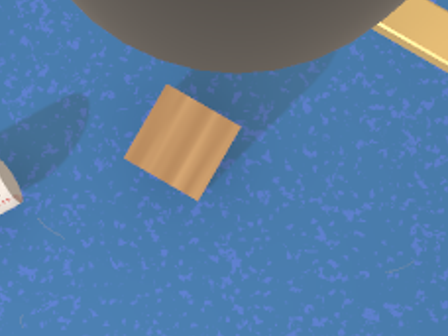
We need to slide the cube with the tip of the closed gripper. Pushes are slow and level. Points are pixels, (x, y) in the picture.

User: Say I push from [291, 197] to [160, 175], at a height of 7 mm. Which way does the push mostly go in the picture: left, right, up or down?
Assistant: left

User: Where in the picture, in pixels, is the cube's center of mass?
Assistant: [183, 143]

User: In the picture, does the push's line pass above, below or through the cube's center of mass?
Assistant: Below it

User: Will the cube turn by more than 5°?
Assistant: Yes
